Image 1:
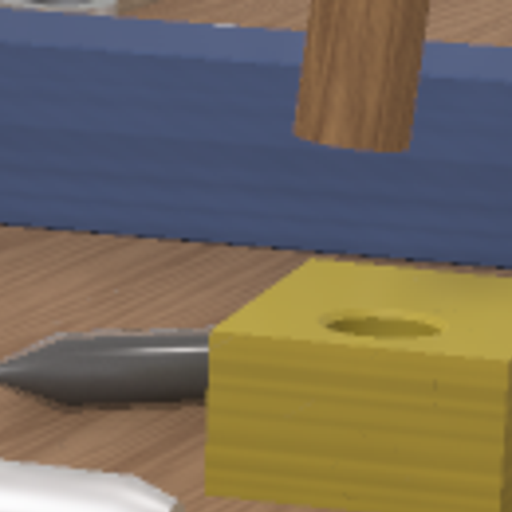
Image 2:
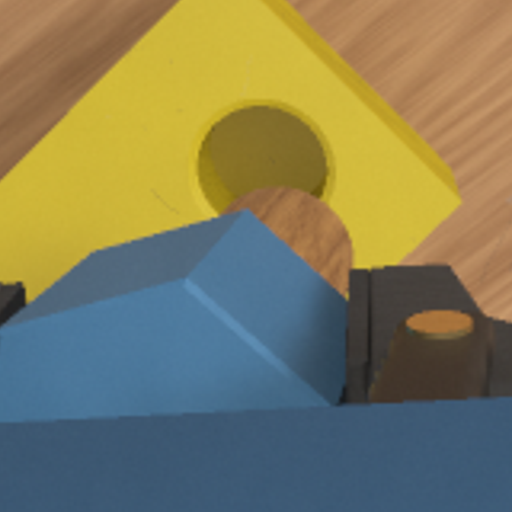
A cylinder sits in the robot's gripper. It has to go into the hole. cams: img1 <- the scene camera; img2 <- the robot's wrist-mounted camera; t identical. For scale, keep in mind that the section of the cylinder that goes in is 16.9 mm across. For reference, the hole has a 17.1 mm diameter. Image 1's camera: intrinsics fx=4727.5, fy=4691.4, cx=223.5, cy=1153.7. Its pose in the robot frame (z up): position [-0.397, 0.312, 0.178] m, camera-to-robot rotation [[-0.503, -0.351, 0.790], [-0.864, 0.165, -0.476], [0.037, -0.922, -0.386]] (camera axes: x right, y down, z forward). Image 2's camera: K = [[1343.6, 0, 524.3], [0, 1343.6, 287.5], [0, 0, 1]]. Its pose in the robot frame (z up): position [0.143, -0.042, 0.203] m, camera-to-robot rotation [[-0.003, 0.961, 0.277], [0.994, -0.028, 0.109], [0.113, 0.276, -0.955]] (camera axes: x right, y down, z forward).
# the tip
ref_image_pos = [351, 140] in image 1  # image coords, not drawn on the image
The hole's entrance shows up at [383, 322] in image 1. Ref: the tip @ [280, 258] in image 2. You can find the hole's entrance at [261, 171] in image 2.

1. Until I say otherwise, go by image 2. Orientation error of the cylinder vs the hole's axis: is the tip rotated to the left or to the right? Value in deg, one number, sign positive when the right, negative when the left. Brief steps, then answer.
Tip at [280, 258]
30 mm back along its center line: [229, 337]
If it were straight, that would be at [261, 340]
The difference has a component of 31.9 px to the left
At about 10.83 px/mm, that's 31.9 / 10.83 = 2.9 mm
Its tail end leans asin(2.9 / 30) = 6° that way, so its tip points to the right
Answer: 6
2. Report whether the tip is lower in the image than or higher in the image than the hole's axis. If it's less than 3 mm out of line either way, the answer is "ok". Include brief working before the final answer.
Tip at [280, 258], hole at [261, 171]
Gap along the axis ≈ 25.9 mm
Pushed straight in, it lands at [292, 209]
Its miss has a component of 38.5 px toward the bottom of the picture
Scale that way ≈ 7.38 px/mm
Offset = 38.5 / 7.38 = 5.2 mm
Answer: Lower
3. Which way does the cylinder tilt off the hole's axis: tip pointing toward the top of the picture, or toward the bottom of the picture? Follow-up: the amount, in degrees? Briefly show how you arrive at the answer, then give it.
Tip at [280, 258]
30 mm back along its center line: [229, 337]
If it were straight, that would be at [261, 340]
The difference has a component of 3.2 px toward the top of the picture
At about 10.14 px/mm, that's 3.2 / 10.14 = 0.3 mm
Its tail end leans asin(0.3 / 30) = 1° that way, so its tip points toward the bottom of the picture
Answer: Down, 1°
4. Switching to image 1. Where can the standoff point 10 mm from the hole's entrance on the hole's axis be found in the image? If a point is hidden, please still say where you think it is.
[387, 255]
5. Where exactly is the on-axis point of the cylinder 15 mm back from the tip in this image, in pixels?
[365, 36]
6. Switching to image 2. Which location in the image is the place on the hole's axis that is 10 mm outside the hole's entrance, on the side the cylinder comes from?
[255, 186]
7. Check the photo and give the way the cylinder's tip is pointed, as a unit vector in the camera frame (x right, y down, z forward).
[-0.01, -0.27, 0.96]
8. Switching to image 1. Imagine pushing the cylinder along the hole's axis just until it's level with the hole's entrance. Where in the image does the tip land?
[342, 317]
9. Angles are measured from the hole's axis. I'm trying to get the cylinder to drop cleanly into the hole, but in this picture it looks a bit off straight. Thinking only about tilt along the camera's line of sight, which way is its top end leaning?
Away from the camera
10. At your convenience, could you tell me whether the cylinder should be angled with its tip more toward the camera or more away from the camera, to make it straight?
Away
